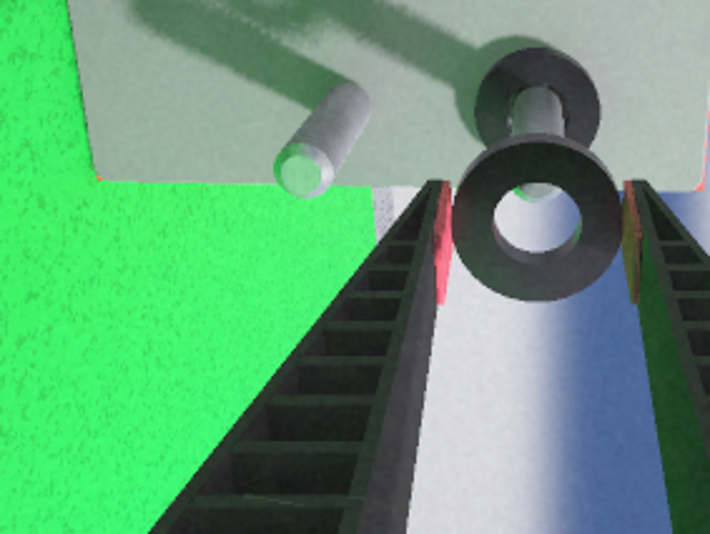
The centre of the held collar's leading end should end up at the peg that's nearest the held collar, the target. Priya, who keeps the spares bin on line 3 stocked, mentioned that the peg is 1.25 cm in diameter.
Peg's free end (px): (537, 179)
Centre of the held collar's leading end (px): (537, 212)
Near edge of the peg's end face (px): (537, 160)
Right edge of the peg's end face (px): (557, 179)
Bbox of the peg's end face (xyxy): [516, 160, 557, 197]
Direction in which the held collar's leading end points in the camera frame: [0.00, -0.30, 0.95]
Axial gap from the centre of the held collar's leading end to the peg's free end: 15.4 mm
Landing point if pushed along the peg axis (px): (537, 182)
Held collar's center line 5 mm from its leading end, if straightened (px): (536, 223)

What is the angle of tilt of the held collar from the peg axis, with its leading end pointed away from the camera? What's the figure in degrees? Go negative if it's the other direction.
2

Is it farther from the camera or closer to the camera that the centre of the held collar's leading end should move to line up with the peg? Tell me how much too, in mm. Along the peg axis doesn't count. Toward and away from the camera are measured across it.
Closer, 0.8 mm

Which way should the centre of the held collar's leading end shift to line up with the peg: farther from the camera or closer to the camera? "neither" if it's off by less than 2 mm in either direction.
neither
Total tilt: 2°
